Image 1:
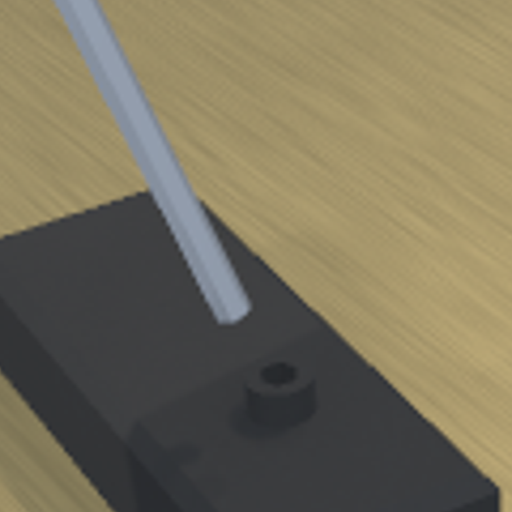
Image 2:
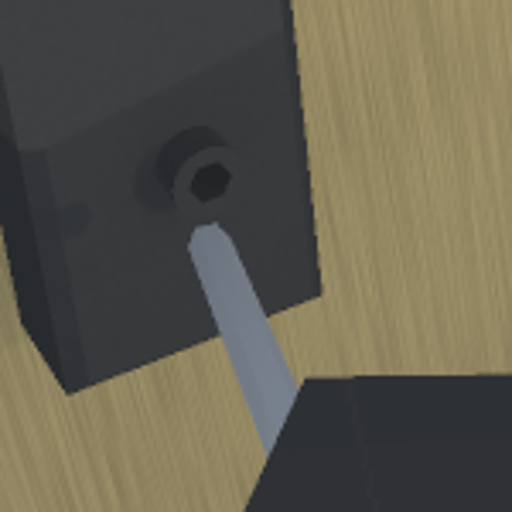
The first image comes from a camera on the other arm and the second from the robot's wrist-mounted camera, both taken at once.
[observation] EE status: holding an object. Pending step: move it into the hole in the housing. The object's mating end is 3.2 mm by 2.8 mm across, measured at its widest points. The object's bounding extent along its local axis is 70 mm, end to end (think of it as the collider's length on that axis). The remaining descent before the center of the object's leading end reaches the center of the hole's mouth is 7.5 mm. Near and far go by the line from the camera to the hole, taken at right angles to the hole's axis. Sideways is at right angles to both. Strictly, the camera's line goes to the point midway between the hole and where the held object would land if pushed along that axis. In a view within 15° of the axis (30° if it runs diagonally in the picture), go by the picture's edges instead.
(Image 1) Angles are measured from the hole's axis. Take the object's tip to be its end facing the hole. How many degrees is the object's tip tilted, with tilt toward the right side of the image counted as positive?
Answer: 19°

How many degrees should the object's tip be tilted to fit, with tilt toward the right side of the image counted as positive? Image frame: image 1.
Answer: -19°

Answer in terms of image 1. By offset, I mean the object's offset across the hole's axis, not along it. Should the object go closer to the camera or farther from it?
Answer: Farther

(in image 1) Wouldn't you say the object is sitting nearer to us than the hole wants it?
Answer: Yes

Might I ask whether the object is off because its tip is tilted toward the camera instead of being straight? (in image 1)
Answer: Yes

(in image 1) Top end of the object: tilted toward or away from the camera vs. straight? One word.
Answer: away

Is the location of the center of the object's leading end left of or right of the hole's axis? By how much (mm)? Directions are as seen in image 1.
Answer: left, 3 mm

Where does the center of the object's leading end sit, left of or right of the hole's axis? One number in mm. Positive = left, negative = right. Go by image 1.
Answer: 3

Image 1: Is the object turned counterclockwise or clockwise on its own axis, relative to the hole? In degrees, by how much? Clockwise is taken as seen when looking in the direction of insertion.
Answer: clockwise, 1°
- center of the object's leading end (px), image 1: (235, 314)
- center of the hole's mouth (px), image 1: (278, 374)
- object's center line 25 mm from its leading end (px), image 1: (106, 60)
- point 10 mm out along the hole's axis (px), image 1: (269, 278)
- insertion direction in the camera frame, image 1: [0.04, 0.81, 0.59]
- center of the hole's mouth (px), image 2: (210, 182)
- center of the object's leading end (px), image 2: (208, 241)
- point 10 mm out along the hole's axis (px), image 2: (264, 243)
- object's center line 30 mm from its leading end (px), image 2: (276, 404)
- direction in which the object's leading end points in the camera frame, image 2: [-0.25, -0.22, 0.94]
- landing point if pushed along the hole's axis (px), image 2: (169, 195)
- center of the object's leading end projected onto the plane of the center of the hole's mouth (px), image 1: (243, 386)
